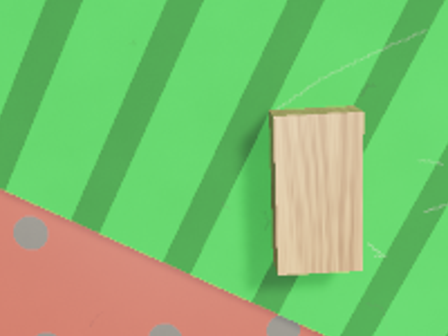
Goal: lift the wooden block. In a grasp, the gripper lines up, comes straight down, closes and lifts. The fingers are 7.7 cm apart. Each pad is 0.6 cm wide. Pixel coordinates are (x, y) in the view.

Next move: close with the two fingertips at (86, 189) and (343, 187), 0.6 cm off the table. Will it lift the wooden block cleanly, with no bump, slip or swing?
No.
